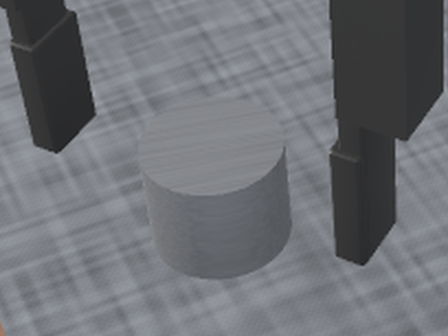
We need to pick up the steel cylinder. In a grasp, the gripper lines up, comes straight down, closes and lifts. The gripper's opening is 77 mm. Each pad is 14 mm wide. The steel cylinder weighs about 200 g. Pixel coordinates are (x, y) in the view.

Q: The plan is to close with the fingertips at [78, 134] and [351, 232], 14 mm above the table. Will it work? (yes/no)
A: yes
